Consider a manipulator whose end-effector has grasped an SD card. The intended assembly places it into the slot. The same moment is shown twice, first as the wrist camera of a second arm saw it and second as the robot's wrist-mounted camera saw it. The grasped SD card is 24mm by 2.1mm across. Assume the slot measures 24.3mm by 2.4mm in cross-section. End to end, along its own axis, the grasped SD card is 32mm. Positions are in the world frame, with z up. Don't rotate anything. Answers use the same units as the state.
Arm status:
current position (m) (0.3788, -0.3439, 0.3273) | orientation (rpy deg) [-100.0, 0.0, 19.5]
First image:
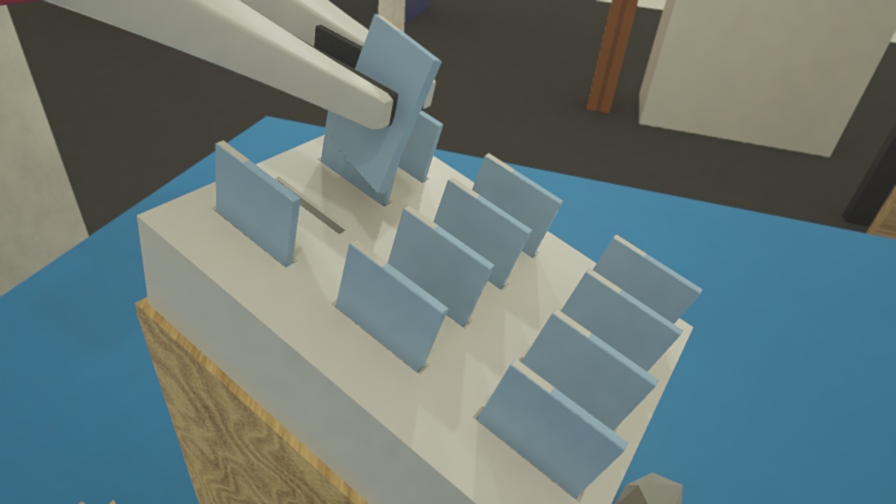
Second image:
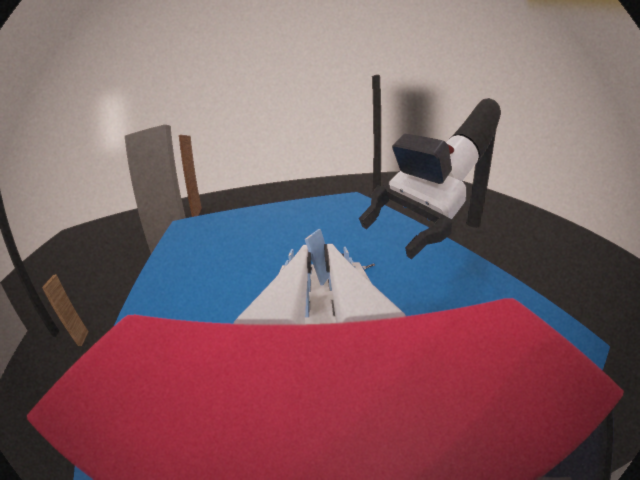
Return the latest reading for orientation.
[-100.0, 0.0, 19.5]
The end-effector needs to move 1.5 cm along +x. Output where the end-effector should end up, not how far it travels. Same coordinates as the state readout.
(0.3938, -0.3439, 0.3273)
